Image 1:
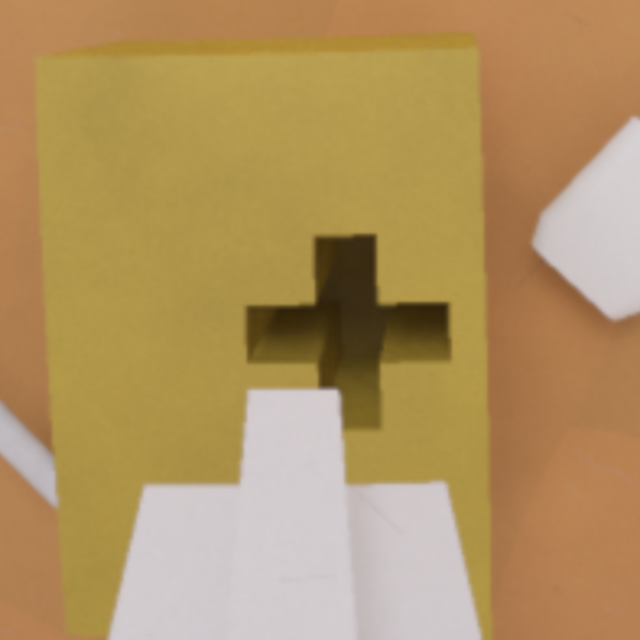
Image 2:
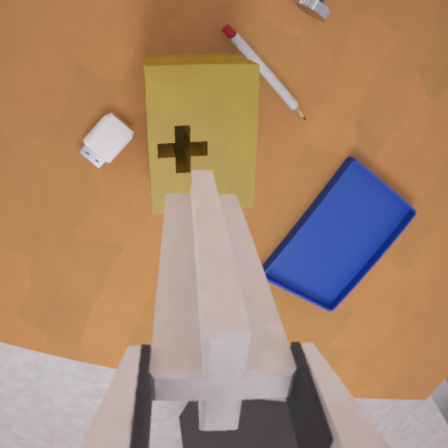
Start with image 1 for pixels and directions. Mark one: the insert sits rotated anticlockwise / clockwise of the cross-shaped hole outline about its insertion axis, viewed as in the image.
clockwise
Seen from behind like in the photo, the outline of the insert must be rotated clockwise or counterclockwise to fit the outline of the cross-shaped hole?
counterclockwise
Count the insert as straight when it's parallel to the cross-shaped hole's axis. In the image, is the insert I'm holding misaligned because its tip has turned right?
No
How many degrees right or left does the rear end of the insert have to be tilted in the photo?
6° left.
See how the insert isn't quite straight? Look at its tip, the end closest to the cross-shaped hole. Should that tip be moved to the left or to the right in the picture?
Right
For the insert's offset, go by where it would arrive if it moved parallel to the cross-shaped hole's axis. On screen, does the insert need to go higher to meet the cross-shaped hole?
Yes
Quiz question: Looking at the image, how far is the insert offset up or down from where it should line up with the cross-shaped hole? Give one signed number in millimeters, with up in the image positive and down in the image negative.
-2.0 mm
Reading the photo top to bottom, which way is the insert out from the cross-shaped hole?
Toward the bottom
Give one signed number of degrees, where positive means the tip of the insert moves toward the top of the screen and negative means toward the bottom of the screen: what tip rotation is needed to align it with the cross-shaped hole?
-5
